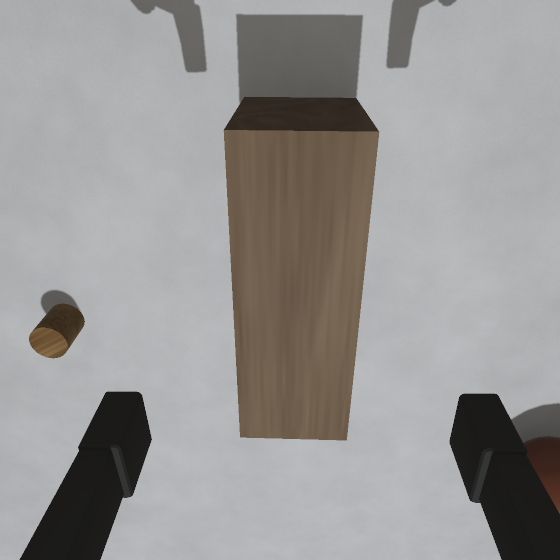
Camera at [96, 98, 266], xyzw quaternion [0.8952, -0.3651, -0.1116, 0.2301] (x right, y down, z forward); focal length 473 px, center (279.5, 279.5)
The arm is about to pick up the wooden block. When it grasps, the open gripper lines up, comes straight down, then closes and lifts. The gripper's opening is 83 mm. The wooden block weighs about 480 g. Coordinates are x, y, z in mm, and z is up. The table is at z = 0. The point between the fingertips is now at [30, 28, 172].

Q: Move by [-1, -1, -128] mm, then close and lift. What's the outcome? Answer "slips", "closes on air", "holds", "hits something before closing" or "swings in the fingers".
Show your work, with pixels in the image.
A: Open fingertips: [217, 232] and [381, 230]
Their height above the table: 44 mm
Way in: clear.
The fingers overlap it by 37 mm from their tips.
Width at the pads: 59 mm
Once gripped, the pads press on it head-on.
Weight: about 480 g
Center of mass: [296, 272], 25 mm horizontally from the middle of where it's gripped
The pads can hold that.
Answer: holds

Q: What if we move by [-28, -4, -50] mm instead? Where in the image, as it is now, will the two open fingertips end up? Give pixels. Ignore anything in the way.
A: [147, 361] and [360, 362]

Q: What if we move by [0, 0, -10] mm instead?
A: [156, 391] and [443, 393]

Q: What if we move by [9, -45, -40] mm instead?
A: [287, 388] and [513, 390]

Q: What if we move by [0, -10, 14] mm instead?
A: [164, 477] and [493, 481]

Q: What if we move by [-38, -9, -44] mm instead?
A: [139, 392] and [352, 393]

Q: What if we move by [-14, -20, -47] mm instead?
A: [201, 370] and [417, 371]
